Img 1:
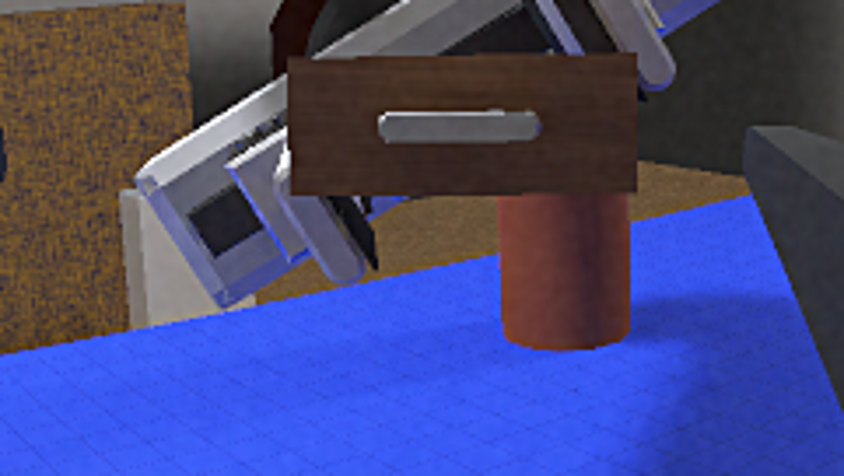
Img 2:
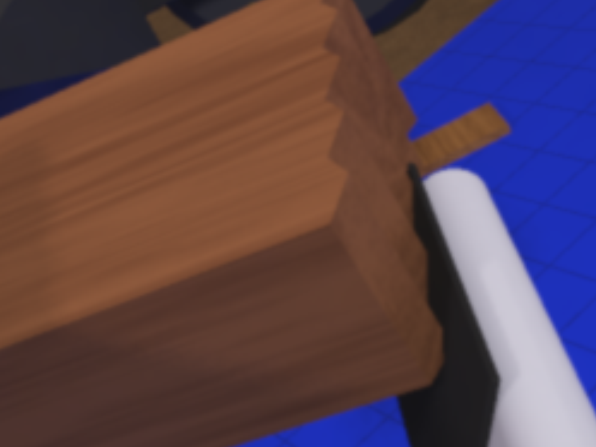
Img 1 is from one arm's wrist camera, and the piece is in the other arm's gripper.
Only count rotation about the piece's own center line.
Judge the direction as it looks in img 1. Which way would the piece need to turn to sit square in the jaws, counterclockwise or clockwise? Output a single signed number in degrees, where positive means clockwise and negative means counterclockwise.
-31
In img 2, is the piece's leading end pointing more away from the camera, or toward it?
Away
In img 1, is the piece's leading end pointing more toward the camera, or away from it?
Toward
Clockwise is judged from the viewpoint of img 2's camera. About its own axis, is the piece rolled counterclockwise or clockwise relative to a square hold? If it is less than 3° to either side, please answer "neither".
Counterclockwise
